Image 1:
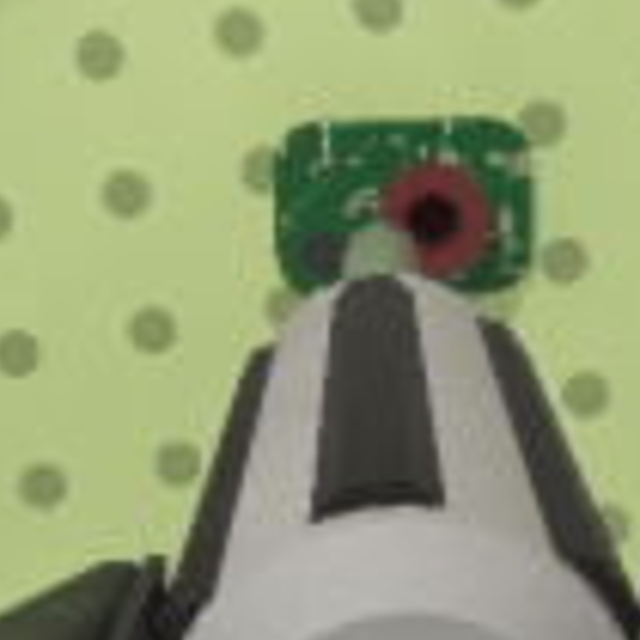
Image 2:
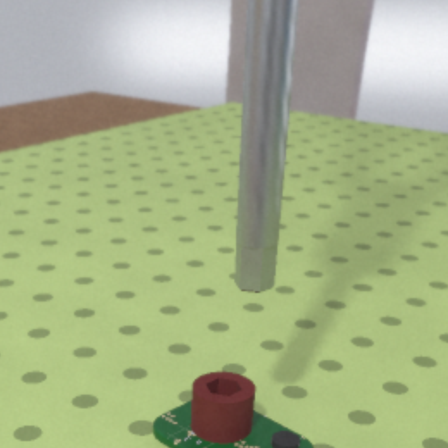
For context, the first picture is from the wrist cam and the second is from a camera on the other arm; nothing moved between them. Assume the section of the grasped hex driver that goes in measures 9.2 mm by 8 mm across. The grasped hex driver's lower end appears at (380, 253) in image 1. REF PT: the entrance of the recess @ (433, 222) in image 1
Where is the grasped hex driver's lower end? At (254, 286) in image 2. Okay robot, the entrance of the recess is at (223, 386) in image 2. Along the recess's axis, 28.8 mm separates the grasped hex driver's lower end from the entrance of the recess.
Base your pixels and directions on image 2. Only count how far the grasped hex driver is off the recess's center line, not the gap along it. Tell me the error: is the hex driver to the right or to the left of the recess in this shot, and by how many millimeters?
To the right, 5.3 millimeters
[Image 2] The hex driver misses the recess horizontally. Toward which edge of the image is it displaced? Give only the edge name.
right
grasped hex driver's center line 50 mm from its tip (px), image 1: (384, 331)
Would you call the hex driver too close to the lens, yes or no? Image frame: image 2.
Yes
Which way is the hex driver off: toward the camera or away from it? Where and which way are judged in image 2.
Toward the camera, 5.0 mm.
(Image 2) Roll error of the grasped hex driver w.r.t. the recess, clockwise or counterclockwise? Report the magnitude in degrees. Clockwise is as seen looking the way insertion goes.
clockwise, 2°
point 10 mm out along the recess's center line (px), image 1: (433, 232)
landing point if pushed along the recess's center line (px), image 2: (243, 397)
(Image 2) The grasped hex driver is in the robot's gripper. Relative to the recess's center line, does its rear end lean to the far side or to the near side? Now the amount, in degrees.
far side, 1°
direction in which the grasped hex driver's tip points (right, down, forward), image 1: [-0.04, -0.12, 0.99]
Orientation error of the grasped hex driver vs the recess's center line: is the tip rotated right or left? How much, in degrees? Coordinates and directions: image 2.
right, 1°
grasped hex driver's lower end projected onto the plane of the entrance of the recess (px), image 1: (384, 222)
